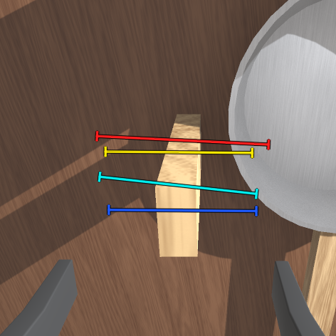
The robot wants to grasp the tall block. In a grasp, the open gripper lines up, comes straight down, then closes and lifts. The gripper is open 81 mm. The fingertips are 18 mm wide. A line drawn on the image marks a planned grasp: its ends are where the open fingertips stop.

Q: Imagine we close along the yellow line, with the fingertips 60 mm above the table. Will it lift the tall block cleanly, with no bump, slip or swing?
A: Yes.
